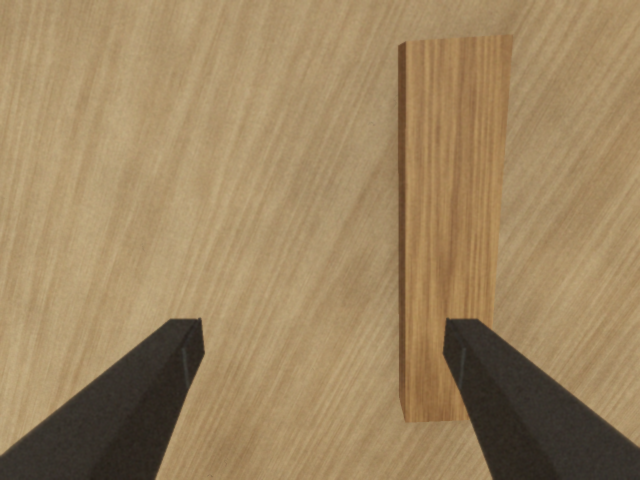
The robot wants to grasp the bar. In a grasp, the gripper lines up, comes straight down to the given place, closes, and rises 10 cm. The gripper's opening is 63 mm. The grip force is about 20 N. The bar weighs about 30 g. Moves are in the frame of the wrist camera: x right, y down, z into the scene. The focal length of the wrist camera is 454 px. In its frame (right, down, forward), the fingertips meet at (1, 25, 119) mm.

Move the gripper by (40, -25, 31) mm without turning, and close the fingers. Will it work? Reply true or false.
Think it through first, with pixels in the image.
Open fingertips: (347, 239) and (538, 239)
Their height above the table: 5 mm
Way in: clear.
The fingers overlap it by 9 mm from their tips.
Width at the pads: 28 mm
Once gripped, the pads press on it head-on.
Weight: about 30 g
Center of mass: (445, 248), 3 mm horizontally from the middle of where it's gripped
The pads can hold that.
Answer: true
